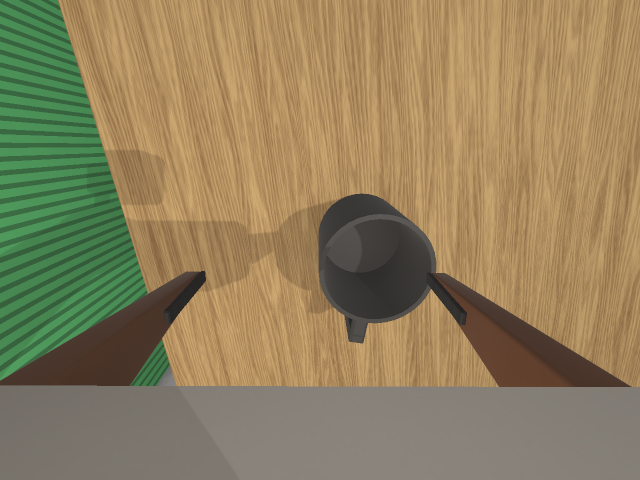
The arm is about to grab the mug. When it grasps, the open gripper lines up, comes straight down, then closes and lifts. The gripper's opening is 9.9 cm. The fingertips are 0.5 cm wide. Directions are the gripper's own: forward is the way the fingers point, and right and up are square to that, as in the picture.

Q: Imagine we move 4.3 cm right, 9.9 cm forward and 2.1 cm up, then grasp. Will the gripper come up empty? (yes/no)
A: yes

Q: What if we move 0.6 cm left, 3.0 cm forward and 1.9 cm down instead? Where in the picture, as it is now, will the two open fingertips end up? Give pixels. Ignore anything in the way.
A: (216, 285) and (393, 286)

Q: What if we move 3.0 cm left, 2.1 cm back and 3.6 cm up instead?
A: (87, 203) and (371, 206)

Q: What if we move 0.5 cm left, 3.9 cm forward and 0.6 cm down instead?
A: (221, 258) and (393, 259)

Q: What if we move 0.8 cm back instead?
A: (199, 283) and (432, 284)
